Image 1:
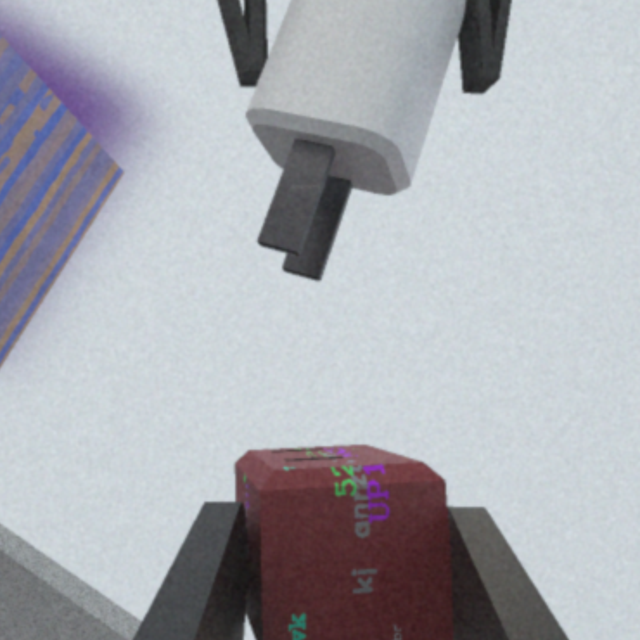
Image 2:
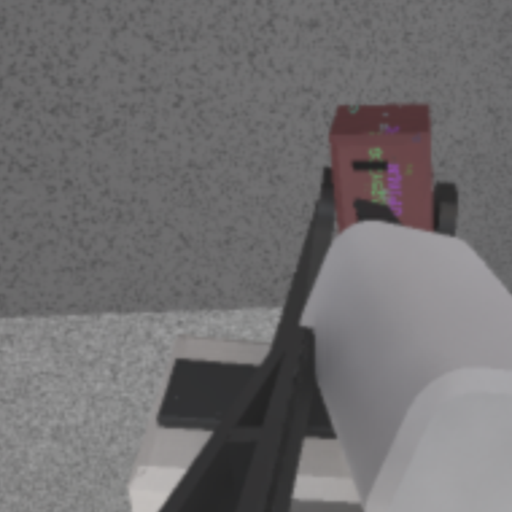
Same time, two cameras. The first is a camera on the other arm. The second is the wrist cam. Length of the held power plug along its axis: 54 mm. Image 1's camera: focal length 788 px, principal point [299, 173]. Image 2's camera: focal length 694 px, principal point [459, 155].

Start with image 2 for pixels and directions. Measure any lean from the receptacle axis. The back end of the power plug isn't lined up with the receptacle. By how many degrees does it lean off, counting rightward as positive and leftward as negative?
+21°
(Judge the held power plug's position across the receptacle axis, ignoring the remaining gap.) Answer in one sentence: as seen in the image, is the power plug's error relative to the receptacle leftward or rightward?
Its error is leftward.
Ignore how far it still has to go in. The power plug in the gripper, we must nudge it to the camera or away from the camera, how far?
Away from the camera, 5 mm.
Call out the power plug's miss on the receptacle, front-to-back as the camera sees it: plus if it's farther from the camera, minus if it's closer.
-5 mm
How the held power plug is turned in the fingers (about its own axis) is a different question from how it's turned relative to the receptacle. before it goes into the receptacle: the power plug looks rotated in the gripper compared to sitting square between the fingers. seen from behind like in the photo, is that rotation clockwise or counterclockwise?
clockwise
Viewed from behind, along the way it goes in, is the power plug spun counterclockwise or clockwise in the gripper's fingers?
clockwise
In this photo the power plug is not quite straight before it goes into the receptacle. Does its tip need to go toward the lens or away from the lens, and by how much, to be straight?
Toward the lens, 5°
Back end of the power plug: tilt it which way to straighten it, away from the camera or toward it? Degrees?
Away from the camera, 5°
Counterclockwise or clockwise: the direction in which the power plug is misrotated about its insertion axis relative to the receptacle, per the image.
clockwise
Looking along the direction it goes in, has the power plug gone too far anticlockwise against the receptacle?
No
